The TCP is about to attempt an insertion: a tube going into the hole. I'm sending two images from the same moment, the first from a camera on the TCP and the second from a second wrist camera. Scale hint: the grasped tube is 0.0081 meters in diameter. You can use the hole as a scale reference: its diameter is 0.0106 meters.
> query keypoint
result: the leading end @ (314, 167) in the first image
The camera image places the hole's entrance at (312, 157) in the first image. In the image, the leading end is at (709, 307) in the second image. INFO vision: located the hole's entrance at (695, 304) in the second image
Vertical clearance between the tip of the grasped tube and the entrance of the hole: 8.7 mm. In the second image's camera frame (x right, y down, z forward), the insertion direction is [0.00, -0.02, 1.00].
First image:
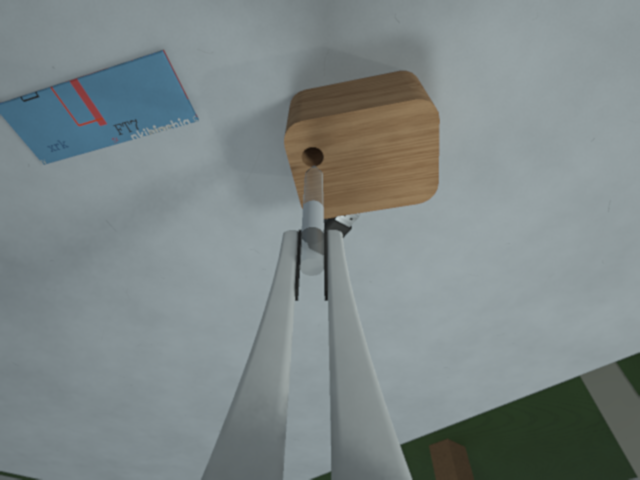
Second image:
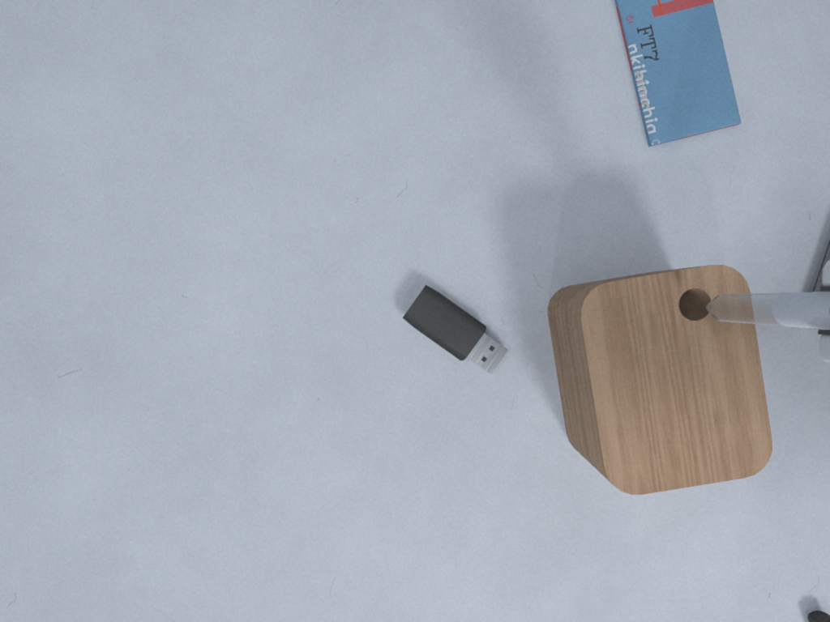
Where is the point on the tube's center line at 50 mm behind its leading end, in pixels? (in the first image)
(312, 238)
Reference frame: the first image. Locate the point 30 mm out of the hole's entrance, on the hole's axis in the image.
(311, 192)
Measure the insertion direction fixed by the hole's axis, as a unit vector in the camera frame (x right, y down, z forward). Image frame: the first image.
[0.00, -0.65, 0.76]
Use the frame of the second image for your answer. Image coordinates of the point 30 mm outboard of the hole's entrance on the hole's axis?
(760, 305)
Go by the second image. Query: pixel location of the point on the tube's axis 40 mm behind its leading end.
(816, 310)
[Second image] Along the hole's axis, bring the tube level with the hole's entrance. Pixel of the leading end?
(692, 306)
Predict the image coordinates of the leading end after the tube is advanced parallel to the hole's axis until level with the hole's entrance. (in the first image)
(314, 158)
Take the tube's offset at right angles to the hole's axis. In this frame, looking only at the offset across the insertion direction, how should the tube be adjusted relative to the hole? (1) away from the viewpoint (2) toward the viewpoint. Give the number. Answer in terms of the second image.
1
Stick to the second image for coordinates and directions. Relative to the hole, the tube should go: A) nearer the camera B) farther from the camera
B
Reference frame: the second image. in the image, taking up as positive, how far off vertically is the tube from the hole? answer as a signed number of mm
-0.8 mm
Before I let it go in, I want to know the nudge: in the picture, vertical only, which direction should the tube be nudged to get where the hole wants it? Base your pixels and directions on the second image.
Up
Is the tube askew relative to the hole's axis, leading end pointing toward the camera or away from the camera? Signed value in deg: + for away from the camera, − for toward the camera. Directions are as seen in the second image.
0
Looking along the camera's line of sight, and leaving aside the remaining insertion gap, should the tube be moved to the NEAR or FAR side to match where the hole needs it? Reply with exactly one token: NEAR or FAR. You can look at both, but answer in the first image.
NEAR
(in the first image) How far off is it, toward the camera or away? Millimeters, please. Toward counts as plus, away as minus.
-0.7 mm
